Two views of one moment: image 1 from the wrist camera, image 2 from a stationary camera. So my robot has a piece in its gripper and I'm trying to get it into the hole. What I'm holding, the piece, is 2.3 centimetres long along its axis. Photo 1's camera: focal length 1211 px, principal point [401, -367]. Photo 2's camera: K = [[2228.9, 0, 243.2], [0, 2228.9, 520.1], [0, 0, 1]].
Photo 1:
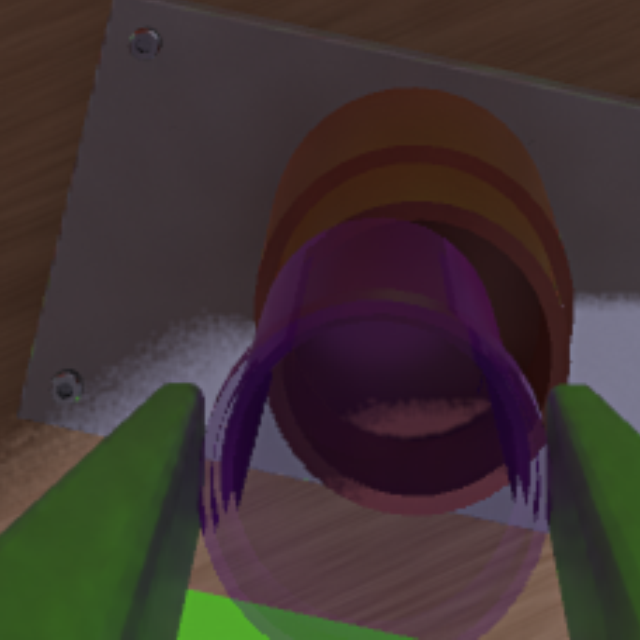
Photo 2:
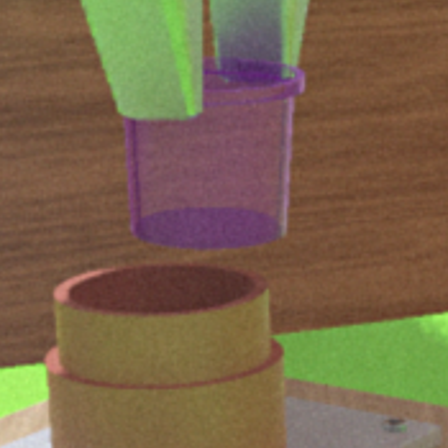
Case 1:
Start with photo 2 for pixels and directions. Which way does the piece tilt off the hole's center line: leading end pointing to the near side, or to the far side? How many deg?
far side, 1°
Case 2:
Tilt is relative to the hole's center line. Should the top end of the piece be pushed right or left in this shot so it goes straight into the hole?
Left.
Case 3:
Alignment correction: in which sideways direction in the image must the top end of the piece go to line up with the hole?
Left
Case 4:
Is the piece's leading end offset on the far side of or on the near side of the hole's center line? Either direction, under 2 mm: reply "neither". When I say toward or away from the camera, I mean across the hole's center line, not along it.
neither
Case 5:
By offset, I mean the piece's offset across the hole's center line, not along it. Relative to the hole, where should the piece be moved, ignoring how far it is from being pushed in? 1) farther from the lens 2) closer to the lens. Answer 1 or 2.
2
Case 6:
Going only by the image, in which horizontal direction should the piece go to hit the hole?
Leftward
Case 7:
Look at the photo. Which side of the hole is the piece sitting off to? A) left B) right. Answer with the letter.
B
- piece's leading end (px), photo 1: [377, 339]
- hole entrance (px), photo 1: [416, 357]
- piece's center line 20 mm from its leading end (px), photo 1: [375, 462]
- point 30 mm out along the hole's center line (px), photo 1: [426, 566]
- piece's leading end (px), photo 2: [208, 229]
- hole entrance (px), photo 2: [161, 288]
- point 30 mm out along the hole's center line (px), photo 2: [151, 85]
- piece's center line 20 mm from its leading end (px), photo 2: [208, 94]
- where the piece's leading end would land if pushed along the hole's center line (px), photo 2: [210, 284]
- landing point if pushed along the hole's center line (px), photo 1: [378, 296]
